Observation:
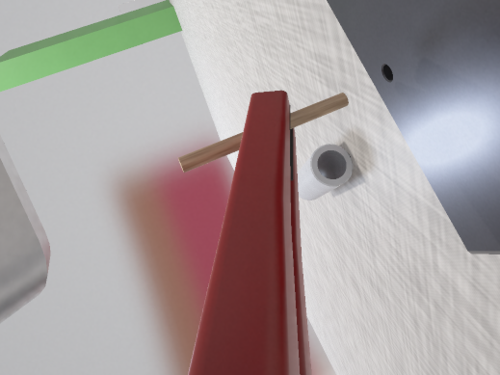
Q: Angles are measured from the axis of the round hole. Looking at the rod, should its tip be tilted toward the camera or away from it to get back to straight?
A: toward

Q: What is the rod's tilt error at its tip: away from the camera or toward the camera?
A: The tip is off by 6° away from the camera.

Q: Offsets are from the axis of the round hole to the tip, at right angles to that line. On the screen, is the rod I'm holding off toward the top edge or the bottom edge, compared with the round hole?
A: bottom

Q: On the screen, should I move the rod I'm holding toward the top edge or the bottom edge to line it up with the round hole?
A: top

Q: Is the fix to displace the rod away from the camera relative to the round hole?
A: No

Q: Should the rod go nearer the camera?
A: Yes
